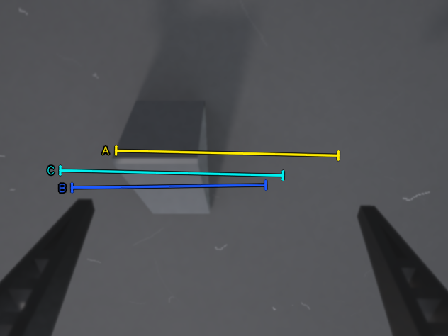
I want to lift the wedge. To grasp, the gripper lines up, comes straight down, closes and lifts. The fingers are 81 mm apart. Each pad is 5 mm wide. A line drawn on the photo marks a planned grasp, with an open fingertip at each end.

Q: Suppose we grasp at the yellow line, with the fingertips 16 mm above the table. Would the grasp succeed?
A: Yes.
